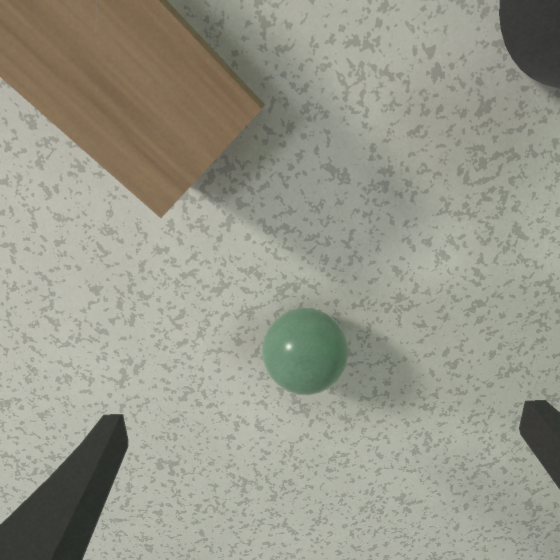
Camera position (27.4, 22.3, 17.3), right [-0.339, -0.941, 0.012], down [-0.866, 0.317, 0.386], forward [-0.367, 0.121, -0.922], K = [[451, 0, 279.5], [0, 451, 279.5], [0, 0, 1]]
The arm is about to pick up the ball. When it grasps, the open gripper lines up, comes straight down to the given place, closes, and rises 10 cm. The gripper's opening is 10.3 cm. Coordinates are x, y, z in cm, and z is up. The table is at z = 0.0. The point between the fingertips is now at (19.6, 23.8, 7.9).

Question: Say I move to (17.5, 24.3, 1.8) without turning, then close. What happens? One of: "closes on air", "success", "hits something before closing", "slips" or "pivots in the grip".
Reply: success

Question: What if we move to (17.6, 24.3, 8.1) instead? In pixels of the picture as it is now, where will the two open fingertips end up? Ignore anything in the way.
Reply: (142, 490) and (516, 478)
